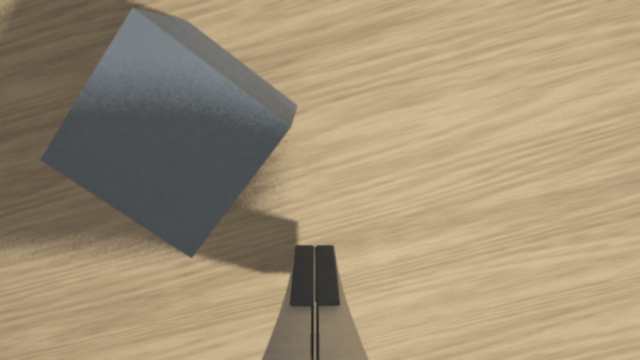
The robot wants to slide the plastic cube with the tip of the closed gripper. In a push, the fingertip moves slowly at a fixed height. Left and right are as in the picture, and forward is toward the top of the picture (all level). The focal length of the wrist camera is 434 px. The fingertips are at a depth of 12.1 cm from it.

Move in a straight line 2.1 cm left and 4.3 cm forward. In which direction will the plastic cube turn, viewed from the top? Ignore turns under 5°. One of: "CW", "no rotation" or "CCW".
CCW

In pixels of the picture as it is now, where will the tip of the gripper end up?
(228, 118)
